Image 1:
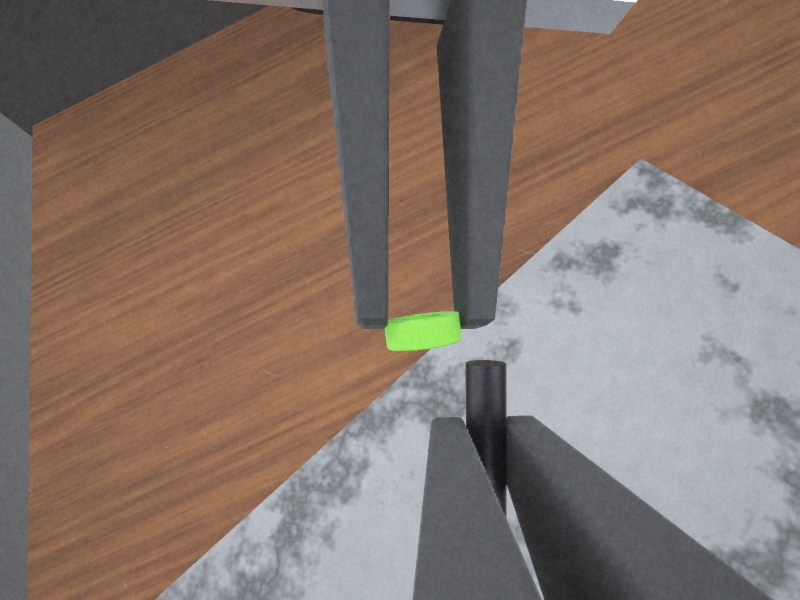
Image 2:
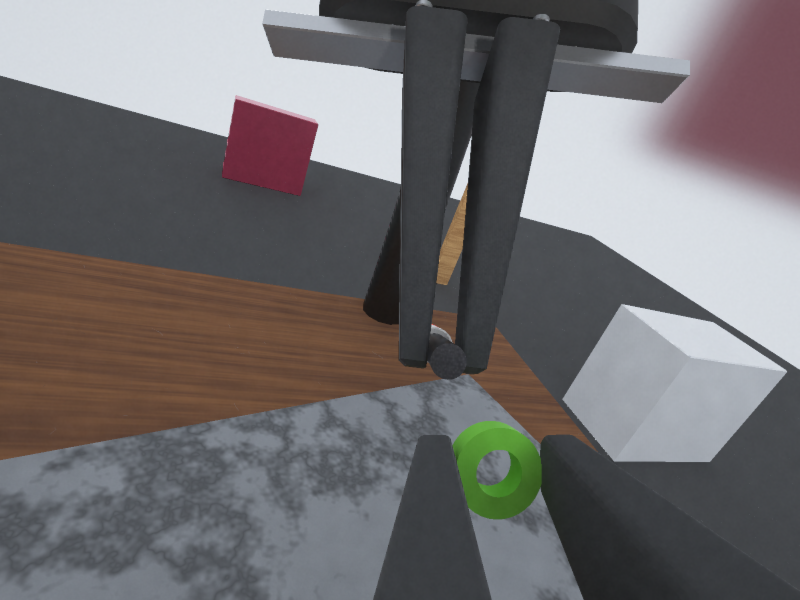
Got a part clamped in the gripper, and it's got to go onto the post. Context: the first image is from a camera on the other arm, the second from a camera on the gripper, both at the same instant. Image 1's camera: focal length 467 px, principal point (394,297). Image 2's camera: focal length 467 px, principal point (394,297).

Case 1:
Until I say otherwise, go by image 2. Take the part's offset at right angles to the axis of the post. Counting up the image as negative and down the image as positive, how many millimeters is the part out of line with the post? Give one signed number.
+23.6 mm

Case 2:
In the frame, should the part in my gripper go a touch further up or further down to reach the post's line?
up

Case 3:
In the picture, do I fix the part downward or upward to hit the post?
Fix it upward in the picture.

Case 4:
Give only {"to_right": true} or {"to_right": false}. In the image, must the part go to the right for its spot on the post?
{"to_right": false}

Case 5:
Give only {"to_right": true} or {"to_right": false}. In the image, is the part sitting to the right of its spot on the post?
{"to_right": true}

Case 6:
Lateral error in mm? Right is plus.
9.4 mm

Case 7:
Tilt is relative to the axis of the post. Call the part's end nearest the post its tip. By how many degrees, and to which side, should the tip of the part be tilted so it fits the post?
7° to the right

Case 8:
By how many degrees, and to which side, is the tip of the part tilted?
7° to the left
